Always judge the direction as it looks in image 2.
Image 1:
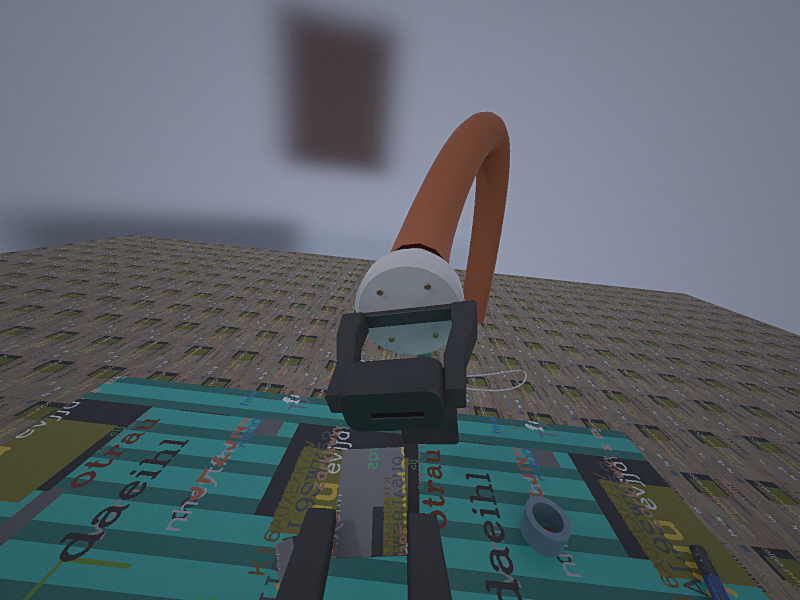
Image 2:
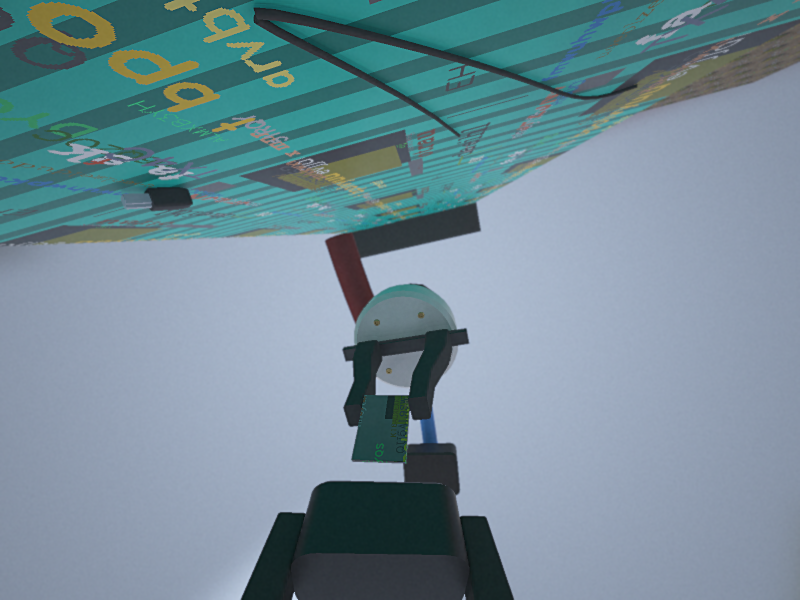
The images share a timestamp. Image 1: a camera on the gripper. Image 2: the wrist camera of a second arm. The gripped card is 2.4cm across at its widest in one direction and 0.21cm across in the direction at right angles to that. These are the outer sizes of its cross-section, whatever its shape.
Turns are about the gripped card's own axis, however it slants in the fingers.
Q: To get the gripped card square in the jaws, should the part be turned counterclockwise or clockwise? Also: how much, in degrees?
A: Counterclockwise, 6.5°

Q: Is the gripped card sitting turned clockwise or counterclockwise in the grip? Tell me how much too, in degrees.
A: Clockwise, 6.5°
